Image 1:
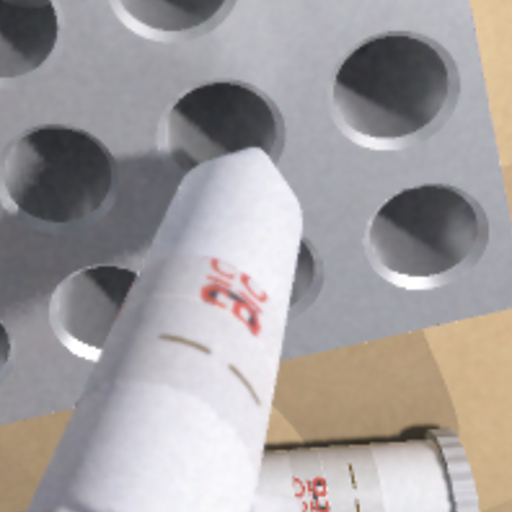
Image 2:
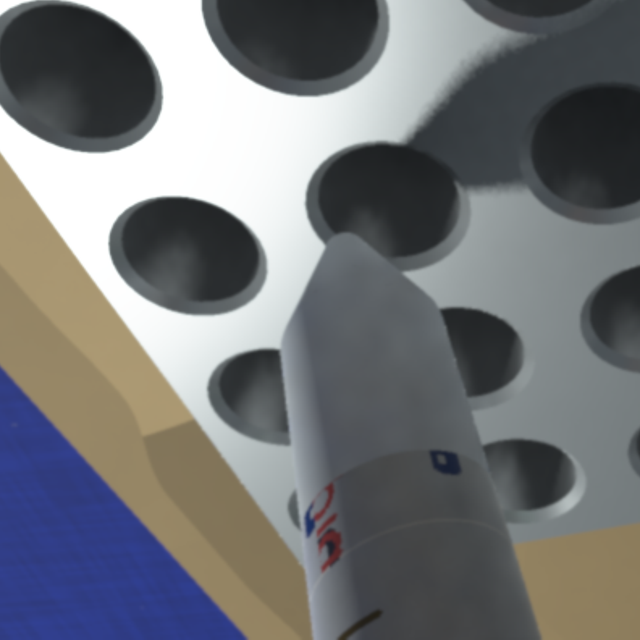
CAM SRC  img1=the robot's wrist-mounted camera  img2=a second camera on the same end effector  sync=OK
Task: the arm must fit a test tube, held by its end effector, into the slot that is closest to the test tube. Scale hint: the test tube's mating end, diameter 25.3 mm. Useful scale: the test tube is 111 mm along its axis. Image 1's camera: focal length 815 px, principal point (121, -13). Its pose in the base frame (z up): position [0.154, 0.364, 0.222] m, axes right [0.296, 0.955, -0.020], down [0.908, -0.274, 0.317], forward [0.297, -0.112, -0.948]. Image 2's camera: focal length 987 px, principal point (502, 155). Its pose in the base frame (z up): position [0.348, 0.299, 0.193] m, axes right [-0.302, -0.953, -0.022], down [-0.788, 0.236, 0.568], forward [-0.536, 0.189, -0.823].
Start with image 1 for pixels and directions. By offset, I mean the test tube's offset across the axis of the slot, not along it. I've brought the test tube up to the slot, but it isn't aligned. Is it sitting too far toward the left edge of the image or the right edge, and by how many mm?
The right edge, 6.3 mm

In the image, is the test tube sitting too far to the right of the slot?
Yes

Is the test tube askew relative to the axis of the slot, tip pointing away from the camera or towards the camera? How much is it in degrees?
5.0° away

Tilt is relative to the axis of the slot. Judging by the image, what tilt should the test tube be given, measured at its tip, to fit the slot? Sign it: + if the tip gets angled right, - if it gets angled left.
-15.6°

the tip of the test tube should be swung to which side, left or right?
left
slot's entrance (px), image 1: (220, 137)
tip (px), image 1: (254, 160)
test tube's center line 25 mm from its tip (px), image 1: (234, 222)
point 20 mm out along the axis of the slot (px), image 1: (230, 183)
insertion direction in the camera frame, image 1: [0.02, -0.32, 0.95]
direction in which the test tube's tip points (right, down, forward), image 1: [0.30, -0.28, 0.91]
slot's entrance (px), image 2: (388, 209)
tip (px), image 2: (344, 247)
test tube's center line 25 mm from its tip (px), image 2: (365, 350)
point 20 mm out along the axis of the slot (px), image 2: (373, 284)
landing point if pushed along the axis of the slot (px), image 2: (352, 209)
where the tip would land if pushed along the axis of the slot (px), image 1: (248, 137)

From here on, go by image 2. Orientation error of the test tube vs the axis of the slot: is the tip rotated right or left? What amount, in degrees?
16.1° left

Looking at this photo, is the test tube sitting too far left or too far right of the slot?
It's sitting too far left.
